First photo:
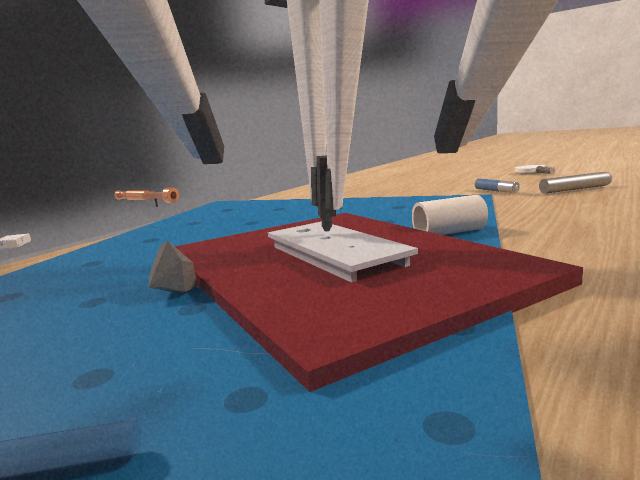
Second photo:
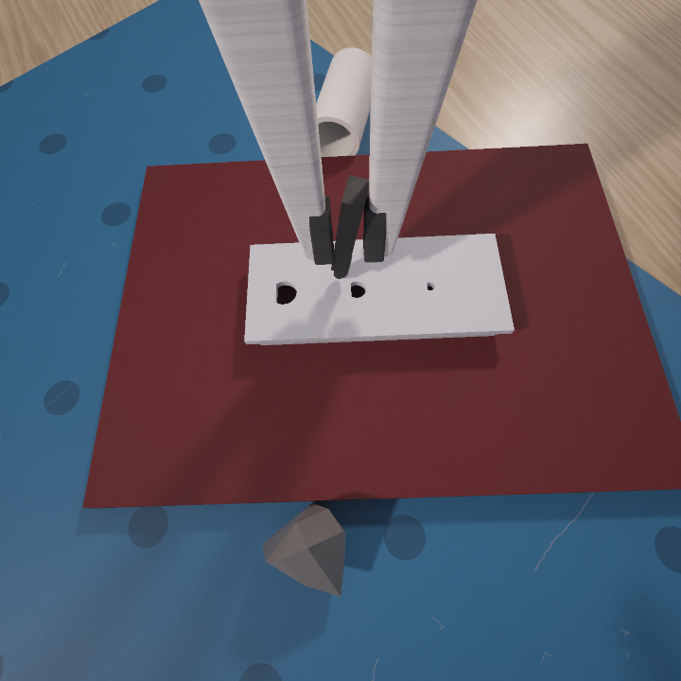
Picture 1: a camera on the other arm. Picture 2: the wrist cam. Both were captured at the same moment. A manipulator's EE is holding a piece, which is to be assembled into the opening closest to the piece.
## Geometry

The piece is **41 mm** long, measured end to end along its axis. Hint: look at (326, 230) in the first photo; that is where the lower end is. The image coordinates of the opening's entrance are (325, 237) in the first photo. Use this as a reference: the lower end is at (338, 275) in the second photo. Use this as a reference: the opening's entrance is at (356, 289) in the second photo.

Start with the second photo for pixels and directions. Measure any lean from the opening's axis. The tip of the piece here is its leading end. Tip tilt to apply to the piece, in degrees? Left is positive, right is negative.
-8°

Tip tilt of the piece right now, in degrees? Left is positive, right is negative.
+8°

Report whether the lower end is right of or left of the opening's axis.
left

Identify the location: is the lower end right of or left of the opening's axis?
left

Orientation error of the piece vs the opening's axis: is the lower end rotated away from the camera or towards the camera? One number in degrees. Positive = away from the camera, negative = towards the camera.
1

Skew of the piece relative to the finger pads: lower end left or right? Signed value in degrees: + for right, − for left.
-8

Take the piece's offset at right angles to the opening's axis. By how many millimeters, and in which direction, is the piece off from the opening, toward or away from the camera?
4.6 mm away from the camera

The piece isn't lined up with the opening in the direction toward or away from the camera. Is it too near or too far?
Too far

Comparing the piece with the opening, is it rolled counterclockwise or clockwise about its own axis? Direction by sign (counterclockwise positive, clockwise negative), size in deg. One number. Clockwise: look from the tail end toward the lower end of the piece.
-14
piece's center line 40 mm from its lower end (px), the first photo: (326, 158)
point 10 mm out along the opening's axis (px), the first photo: (324, 219)
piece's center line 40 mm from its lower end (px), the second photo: (355, 194)
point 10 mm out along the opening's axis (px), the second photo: (356, 274)
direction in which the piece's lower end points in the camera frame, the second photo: [-0.11, 0.37, 0.92]
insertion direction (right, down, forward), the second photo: [0.04, 0.38, 0.92]
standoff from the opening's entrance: 2.1 mm
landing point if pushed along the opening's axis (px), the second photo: (339, 278)
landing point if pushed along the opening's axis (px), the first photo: (327, 234)

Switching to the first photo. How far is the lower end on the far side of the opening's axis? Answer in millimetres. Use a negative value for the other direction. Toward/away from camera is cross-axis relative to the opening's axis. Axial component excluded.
7.4

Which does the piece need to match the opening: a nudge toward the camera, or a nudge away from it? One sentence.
It needs a nudge toward the camera.
